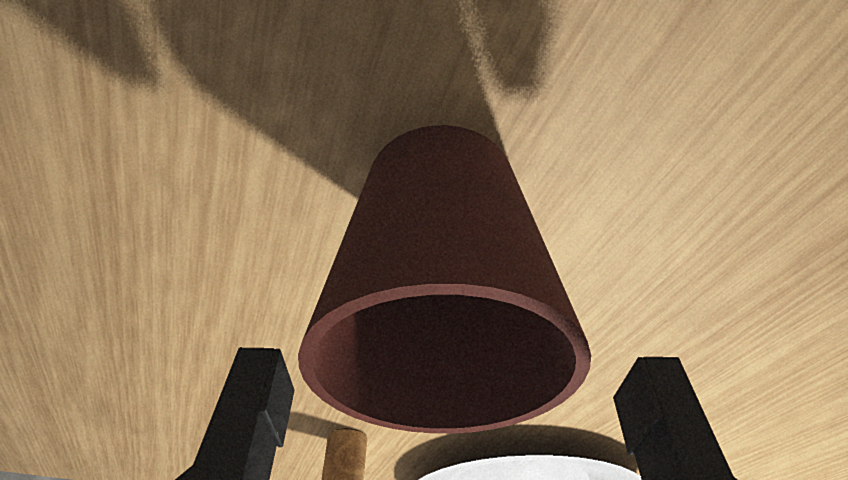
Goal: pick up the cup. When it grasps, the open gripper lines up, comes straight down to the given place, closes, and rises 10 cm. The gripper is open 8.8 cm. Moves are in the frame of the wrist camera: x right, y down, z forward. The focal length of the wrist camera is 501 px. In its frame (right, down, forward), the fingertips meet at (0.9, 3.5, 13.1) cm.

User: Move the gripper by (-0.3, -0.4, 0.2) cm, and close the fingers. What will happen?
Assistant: It's held firmly, and lifts cleanly.
